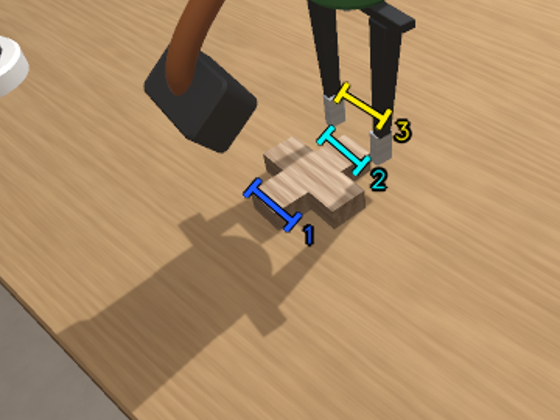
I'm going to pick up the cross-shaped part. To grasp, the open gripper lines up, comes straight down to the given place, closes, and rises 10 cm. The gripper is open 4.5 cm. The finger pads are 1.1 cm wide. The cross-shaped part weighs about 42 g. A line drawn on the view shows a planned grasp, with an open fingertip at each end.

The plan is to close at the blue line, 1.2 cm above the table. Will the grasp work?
Yes
